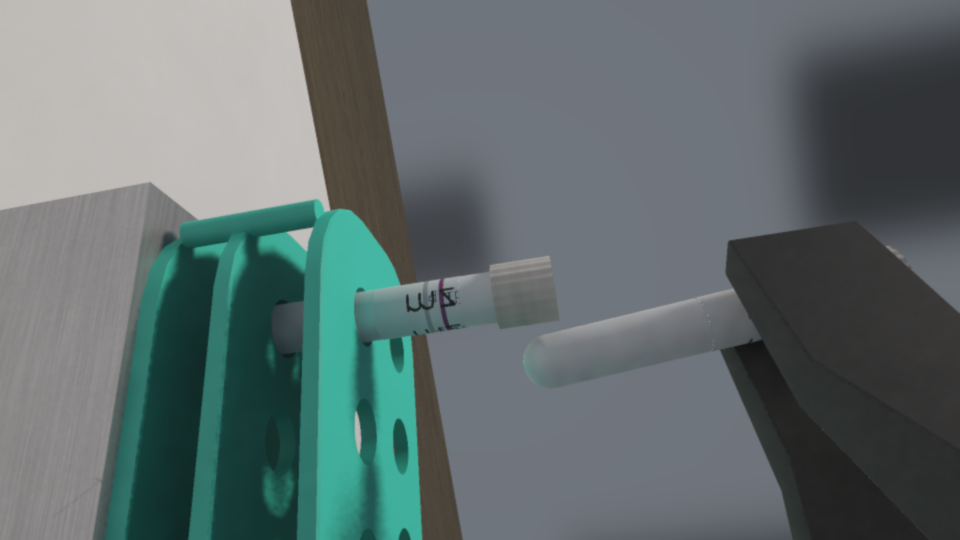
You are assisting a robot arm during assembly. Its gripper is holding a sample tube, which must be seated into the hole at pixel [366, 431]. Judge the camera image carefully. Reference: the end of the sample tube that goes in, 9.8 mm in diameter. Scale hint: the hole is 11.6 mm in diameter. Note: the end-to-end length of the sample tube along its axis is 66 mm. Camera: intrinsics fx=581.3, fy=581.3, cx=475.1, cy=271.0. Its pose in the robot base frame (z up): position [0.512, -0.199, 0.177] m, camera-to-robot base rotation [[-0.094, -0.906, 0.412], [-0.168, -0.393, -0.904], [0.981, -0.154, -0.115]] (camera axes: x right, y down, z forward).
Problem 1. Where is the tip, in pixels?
[524, 367]
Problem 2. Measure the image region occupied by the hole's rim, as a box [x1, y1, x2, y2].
[354, 398, 376, 465]
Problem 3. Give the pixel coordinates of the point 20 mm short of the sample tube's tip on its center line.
[632, 341]
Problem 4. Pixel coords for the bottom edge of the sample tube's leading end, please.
[525, 372]
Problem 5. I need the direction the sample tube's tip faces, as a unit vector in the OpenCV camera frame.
[-0.97, 0.24, 0.06]
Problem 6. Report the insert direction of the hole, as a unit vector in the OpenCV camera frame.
[-0.98, 0.15, 0.12]
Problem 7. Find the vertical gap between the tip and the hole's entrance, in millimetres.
29
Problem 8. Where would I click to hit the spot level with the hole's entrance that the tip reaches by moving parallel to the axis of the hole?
[369, 388]
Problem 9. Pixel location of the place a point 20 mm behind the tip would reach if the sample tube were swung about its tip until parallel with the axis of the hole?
[635, 352]
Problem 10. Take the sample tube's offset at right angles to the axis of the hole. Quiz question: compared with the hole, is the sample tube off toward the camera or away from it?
Away from it
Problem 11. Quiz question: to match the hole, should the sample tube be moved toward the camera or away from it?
Toward it
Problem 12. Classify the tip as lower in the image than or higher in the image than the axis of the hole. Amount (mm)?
8 mm higher
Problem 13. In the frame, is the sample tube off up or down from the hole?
up
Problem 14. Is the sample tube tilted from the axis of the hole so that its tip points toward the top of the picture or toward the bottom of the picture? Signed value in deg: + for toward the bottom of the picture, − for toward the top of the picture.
6
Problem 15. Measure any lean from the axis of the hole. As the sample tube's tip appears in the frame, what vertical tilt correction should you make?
Tip tilted up
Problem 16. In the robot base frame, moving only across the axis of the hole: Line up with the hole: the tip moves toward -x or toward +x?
-x
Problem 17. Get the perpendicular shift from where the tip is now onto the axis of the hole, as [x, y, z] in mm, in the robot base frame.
[-8.2, 2.2, 0.0]
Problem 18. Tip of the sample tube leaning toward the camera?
Yes
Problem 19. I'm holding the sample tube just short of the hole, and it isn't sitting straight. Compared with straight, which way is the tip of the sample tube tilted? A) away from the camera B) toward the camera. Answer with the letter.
B
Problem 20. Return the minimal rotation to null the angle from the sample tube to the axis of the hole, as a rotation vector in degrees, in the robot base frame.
[-1, -6, 0]
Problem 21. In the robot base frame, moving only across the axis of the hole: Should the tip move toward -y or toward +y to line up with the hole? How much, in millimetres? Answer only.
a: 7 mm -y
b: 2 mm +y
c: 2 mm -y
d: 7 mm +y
b
